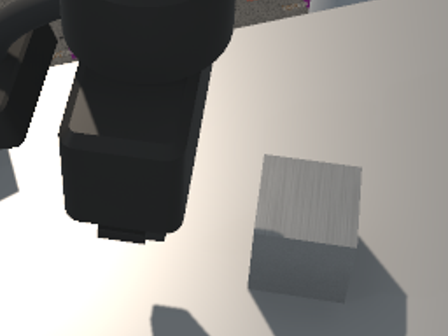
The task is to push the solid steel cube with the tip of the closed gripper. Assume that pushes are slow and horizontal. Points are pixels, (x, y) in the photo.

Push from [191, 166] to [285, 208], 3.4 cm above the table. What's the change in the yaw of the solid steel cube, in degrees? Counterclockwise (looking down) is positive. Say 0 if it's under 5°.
0
